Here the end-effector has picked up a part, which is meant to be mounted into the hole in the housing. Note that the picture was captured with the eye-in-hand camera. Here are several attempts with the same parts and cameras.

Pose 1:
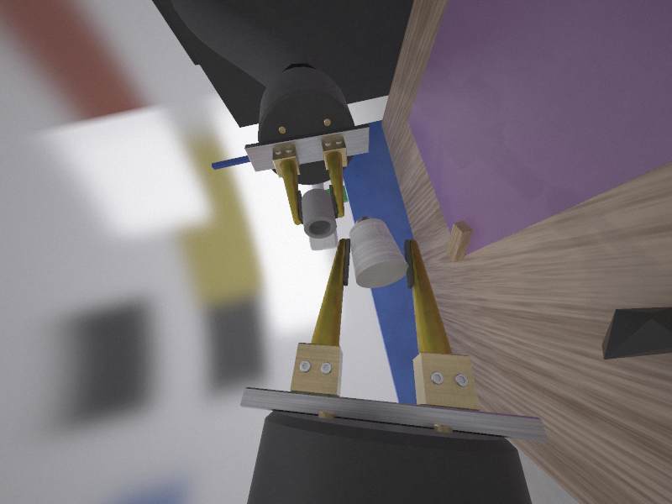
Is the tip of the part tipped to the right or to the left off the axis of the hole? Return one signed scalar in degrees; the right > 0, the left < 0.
-2

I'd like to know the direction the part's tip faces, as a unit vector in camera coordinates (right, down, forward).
[-0.18, -0.81, 0.56]

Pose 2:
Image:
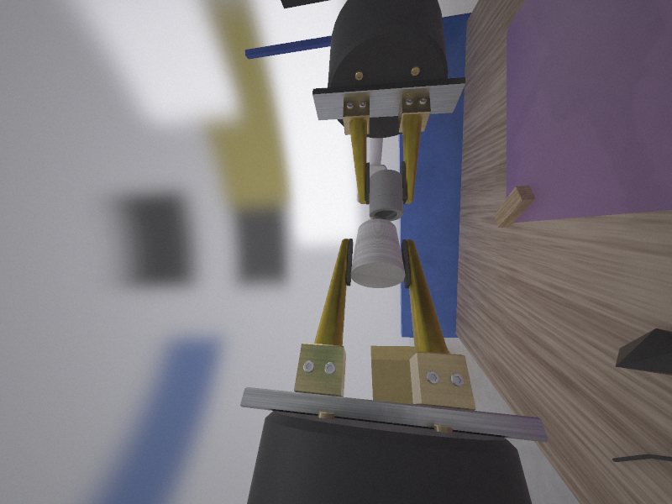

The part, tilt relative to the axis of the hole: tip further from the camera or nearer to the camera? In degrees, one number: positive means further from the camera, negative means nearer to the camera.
18

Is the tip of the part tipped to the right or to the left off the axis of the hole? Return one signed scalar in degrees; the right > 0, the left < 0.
-1

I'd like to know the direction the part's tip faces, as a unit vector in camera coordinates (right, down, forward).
[0.09, -0.83, 0.55]

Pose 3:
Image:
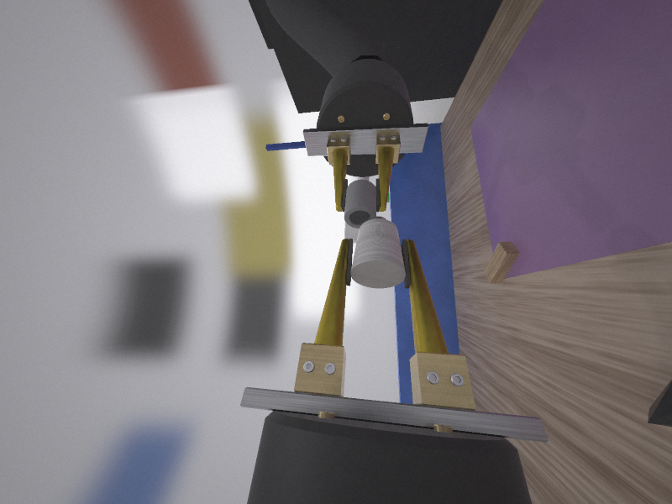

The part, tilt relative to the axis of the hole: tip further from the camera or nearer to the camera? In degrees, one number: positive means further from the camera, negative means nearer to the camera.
2

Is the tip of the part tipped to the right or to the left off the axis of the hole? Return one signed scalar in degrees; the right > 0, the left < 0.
1

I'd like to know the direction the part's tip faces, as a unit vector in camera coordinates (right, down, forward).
[0.12, -0.81, 0.58]
